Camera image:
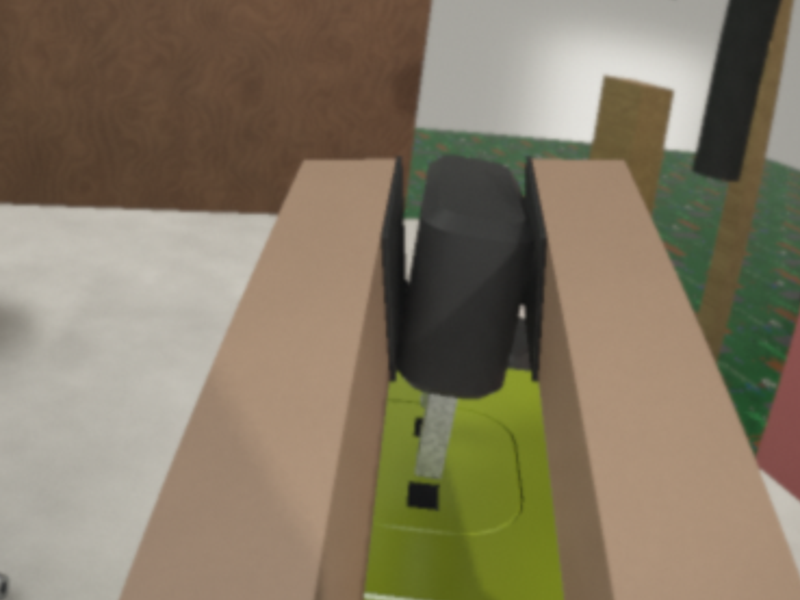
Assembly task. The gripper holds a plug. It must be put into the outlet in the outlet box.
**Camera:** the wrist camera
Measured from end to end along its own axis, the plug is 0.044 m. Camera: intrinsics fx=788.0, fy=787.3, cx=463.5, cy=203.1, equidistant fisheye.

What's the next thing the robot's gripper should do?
Tilt the plug's rear end 2.5° left, pivoting on its bottom. Then guide it straight in.

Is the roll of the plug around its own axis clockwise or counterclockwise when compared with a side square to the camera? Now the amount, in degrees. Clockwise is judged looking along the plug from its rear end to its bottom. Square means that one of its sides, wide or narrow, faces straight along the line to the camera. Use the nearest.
Counterclockwise, 4.2°
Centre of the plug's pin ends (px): (429, 432)
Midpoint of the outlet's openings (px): (425, 459)
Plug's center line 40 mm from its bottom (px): (473, 210)
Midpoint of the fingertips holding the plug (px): (463, 223)
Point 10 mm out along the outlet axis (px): (432, 410)
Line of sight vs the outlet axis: 57.2°
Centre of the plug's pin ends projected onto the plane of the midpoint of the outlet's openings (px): (425, 460)
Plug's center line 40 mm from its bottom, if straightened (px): (461, 208)
